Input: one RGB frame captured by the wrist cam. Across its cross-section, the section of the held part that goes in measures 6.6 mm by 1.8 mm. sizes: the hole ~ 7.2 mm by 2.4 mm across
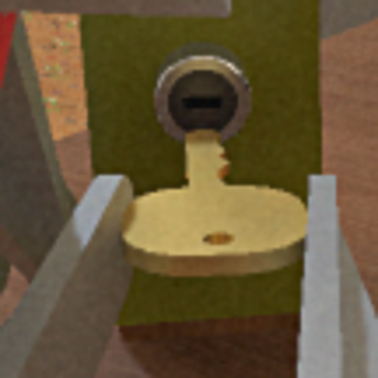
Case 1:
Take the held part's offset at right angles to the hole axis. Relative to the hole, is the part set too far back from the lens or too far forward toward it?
Too far back from the lens, 4.2 mm.

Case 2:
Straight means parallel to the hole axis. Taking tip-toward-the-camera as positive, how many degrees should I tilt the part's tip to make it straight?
3 degrees

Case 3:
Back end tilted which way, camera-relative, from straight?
Toward the camera.

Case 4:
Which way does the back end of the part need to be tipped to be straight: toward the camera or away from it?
The back end needs to be tipped away from the camera.
